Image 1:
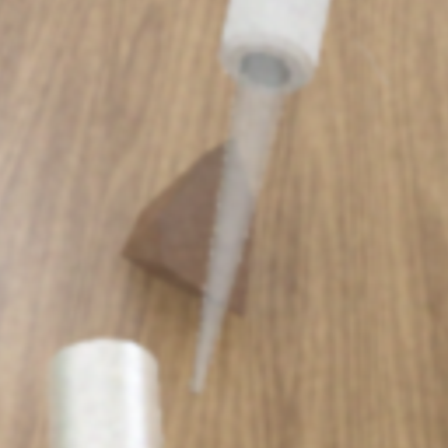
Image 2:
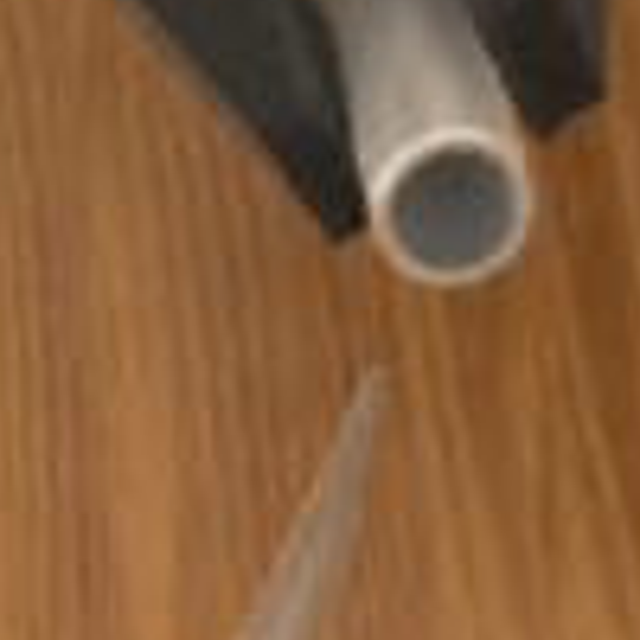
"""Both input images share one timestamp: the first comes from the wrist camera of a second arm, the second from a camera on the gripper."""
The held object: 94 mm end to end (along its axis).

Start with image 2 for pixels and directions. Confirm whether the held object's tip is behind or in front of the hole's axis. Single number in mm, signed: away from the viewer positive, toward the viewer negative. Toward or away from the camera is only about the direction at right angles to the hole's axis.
11.3

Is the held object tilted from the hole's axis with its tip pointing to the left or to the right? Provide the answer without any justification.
Right

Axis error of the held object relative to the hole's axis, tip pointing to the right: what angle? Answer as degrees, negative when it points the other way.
17
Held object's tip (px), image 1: [195, 394]
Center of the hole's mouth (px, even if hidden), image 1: [101, 365]
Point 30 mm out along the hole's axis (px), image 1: [90, 142]
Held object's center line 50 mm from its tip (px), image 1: [273, 31]
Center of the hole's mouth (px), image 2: [454, 212]
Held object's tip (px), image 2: [380, 372]
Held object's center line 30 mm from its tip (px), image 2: [298, 604]
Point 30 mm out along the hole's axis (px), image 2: [512, 436]
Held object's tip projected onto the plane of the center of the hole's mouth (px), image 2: [380, 370]
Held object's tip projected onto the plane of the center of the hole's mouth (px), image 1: [195, 397]

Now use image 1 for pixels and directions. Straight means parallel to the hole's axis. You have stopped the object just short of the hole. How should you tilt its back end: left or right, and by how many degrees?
Left, 15°

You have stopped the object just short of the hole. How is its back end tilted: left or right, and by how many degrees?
Right, 15°
